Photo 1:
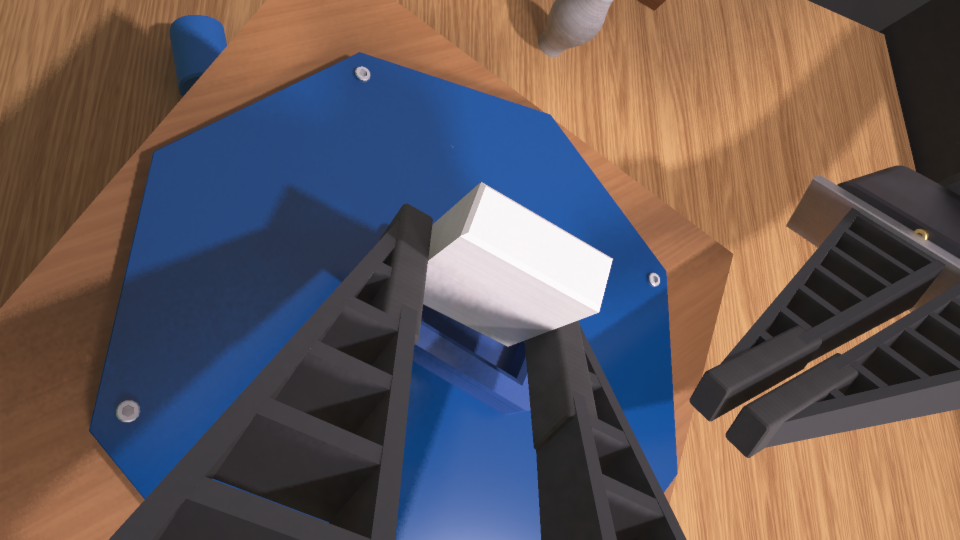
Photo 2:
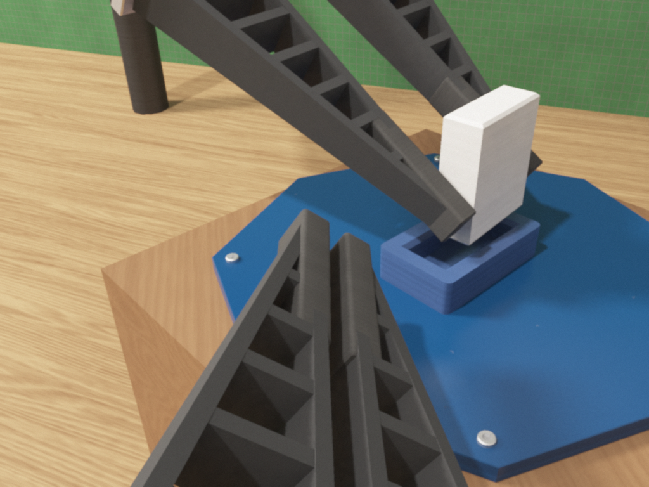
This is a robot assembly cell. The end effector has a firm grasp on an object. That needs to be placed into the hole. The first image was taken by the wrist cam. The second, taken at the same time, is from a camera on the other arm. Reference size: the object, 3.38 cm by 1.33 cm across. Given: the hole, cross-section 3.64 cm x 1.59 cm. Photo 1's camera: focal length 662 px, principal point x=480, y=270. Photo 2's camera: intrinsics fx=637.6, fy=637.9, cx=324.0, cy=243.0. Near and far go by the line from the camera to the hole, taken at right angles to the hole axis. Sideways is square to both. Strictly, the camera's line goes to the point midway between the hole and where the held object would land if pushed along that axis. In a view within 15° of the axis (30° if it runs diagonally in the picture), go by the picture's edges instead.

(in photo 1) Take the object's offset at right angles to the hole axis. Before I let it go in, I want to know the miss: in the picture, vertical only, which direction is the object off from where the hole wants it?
Up

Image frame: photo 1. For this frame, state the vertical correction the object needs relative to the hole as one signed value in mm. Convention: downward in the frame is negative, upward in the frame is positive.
-7 mm

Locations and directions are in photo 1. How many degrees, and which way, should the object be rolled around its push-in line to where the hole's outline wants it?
5° clockwise.

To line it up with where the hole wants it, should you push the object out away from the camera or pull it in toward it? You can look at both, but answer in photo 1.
Push out
